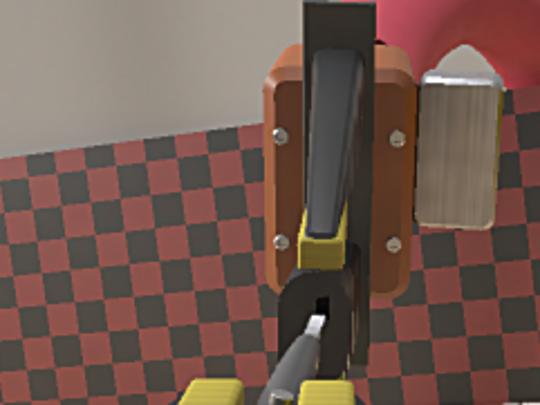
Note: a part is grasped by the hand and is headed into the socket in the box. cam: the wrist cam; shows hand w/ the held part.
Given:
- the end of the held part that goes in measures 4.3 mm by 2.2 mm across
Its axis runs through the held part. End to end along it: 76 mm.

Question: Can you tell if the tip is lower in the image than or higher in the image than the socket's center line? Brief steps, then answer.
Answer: Tip at (315, 326), socket at (322, 307)
Gap along the axis ≈ 23.1 mm
Pushed straight in, it lands at (322, 301)
Its miss has a component of 6.3 px toward the top of the picture
Scale that way ≈ 5.0 px/mm
Offset = 6.3 / 5.0 = 1.3 mm
Answer: Higher
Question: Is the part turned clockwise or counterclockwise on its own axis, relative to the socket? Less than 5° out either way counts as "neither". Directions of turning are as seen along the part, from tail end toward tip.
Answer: Clockwise
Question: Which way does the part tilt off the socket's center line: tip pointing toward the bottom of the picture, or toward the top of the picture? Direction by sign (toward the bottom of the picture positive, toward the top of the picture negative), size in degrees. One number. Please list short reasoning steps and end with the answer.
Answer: Tip at (315, 326)
30 mm back along its center line: (294, 378)
If it were straight, that would be at (304, 370)
The difference has a component of 8.9 px toward the bottom of the picture
At about 6.86 px/mm, that's 8.9 / 6.86 = 1.3 mm
Its tail end leans asin(1.3 / 30) = 2° that way, so its tip points toward the top of the picture
Answer: -2
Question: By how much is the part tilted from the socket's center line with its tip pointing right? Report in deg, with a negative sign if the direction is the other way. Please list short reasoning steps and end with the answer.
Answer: Tip at (315, 326)
30 mm back along its center line: (294, 378)
If it were straight, that would be at (304, 370)
The difference has a component of 10.2 px left
At about 7.04 px/mm, that's 10.2 / 7.04 = 1.4 mm
Its tail end leans asin(1.4 / 30) = 3° that way, so its tip points right
Answer: 3
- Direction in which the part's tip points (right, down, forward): [0.05, -0.17, 0.98]
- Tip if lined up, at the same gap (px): (315, 333)
